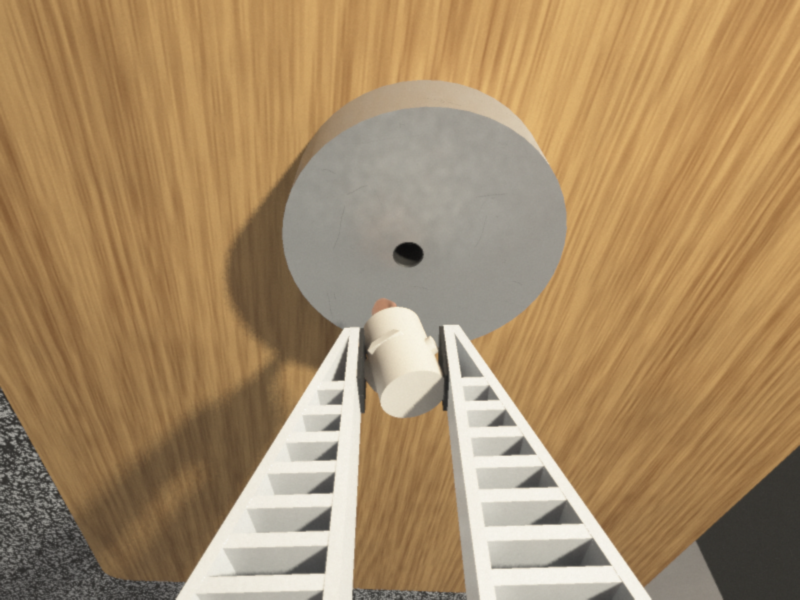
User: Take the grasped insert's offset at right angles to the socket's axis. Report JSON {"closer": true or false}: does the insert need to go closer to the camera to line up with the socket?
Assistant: {"closer": true}
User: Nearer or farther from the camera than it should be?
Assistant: farther
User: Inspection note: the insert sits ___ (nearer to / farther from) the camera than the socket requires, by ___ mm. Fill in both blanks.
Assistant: Farther from, 9.5 mm
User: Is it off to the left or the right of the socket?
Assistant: left
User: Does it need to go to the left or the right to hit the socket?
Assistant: right
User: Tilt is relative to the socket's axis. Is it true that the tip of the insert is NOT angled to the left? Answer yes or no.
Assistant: no
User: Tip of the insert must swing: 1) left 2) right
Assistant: 2
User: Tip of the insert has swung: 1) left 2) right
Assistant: 1
